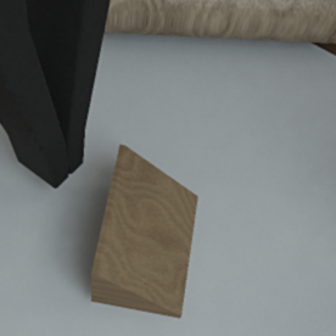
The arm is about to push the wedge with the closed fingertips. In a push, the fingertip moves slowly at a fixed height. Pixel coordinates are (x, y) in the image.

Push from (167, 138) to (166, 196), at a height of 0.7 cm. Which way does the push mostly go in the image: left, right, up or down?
down

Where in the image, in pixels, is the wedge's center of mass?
(137, 235)

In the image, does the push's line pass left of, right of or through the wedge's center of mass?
Right of it

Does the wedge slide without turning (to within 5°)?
No.
